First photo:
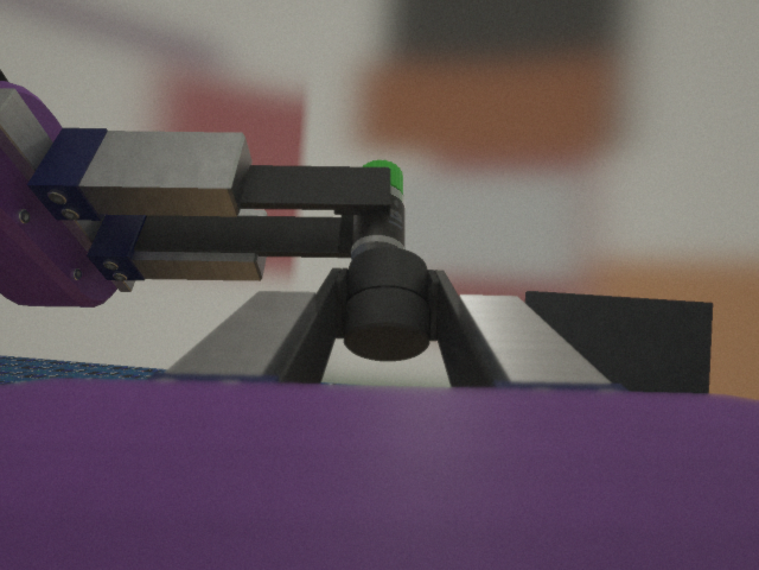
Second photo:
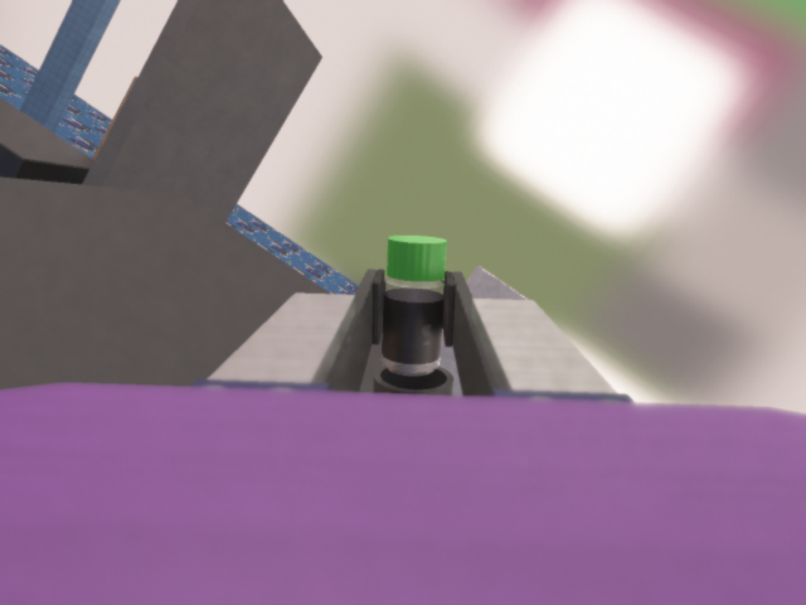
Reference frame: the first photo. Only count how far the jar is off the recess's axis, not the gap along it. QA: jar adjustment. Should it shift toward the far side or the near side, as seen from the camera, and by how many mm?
Near side, 1.5 mm
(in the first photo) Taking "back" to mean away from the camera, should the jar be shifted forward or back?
forward
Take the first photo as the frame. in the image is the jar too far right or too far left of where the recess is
too far left
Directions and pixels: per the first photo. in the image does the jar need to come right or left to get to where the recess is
right
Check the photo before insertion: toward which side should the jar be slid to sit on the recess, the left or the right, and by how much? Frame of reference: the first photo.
The right, 3.7 mm
